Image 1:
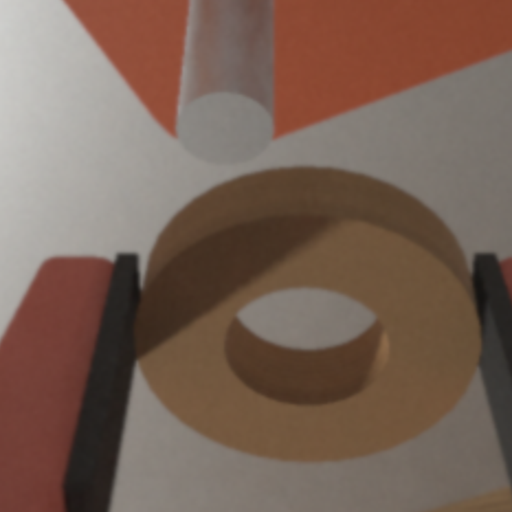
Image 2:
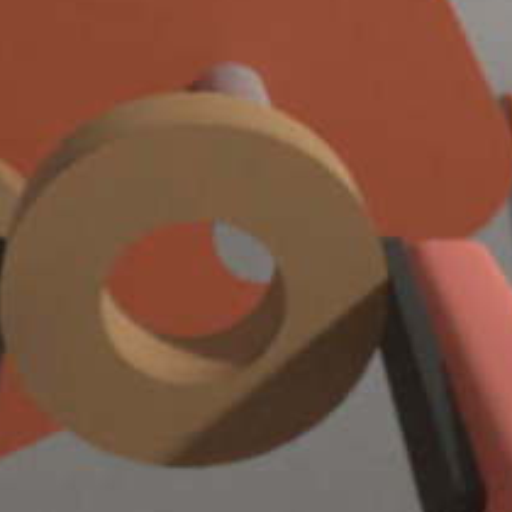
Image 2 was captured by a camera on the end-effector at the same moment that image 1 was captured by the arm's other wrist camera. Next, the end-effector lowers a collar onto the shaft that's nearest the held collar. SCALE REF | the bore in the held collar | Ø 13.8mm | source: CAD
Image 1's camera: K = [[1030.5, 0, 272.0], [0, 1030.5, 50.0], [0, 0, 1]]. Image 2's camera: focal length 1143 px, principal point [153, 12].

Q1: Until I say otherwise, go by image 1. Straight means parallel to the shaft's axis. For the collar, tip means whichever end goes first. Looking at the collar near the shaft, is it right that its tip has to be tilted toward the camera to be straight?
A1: Yes
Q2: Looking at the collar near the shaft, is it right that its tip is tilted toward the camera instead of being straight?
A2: No
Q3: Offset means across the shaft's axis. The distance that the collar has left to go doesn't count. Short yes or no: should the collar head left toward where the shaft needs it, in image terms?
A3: Yes
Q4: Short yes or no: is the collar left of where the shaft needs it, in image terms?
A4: No
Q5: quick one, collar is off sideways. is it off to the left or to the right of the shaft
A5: to the right
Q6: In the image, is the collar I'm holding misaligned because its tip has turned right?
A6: Yes
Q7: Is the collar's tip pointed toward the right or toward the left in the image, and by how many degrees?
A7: Toward the right, 2°
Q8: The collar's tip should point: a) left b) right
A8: a
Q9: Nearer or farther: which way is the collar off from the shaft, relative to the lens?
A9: Farther
